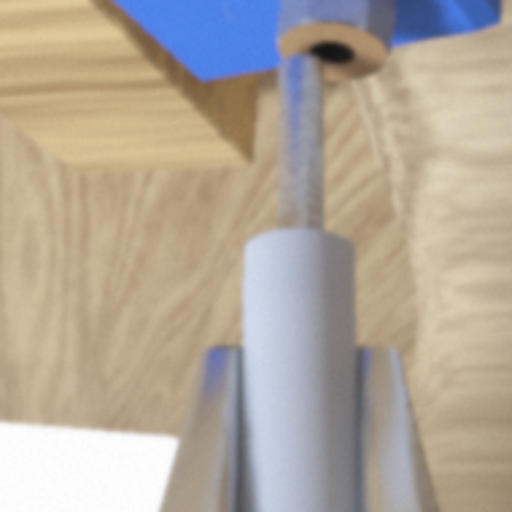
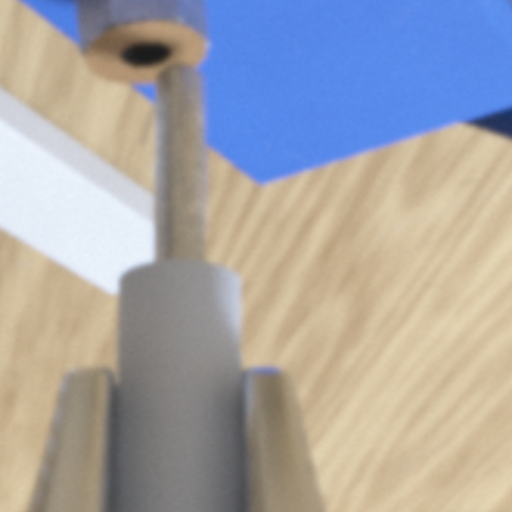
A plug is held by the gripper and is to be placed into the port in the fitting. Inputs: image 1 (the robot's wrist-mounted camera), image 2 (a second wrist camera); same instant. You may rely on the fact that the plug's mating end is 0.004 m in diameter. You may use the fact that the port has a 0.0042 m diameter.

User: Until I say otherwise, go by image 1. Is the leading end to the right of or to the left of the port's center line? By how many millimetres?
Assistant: left, 2.6 mm
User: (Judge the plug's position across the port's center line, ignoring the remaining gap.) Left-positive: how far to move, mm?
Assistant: -2.6 mm
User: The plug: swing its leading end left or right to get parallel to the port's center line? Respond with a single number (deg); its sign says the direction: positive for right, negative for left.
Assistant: 6
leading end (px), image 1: x=301, y=61
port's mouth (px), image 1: x=332, y=52
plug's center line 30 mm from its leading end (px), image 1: x=299, y=387
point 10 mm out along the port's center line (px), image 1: x=320, y=153
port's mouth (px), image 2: x=145, y=54
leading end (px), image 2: x=180, y=72
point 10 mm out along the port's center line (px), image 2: x=158, y=167
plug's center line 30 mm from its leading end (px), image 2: x=178, y=433
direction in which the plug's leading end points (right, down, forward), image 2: [0.00, -0.95, 0.31]
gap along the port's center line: 1.5 mm
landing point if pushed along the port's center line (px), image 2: x=178, y=55
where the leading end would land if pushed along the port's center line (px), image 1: x=303, y=45
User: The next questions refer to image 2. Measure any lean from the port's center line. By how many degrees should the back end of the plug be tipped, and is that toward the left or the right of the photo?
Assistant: 6°, toward the right.
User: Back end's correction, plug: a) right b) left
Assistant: a
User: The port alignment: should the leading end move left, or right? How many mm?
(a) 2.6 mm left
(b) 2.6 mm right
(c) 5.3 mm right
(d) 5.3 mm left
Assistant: a
